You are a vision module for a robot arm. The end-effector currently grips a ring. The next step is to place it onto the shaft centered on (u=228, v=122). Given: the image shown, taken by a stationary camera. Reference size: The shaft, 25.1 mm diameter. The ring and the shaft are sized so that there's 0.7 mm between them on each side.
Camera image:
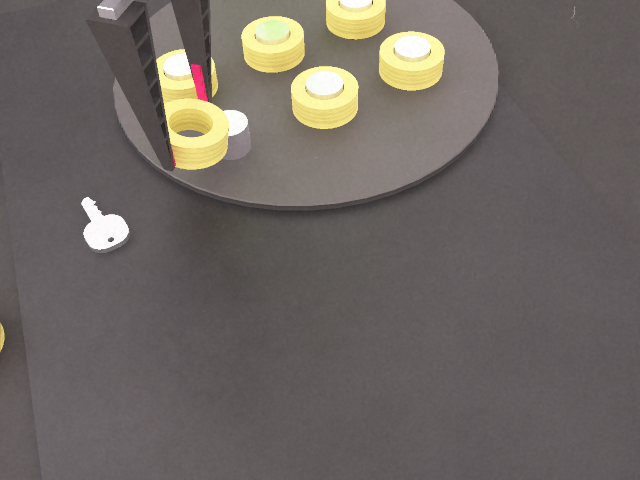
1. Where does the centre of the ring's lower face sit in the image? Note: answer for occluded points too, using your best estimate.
(190, 144)
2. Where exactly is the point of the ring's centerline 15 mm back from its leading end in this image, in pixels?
(190, 125)
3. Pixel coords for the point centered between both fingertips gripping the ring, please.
(188, 138)
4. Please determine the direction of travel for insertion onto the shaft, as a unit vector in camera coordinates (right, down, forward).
[0.04, 0.63, 0.77]
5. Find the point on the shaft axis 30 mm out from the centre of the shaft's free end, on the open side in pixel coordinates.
(222, 85)
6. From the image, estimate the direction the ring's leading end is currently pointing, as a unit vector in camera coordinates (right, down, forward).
[-0.14, 0.65, 0.75]
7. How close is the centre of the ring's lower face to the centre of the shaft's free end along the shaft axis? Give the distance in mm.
4.2 mm
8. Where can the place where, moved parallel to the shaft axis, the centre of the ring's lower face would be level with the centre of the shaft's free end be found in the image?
(191, 149)
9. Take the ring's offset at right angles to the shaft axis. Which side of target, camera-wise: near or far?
Near.
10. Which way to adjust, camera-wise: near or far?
Far.
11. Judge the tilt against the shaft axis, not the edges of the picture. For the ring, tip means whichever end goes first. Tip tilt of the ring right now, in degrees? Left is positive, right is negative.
+10°
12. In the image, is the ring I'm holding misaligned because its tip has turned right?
No
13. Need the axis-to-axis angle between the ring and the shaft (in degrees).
10°
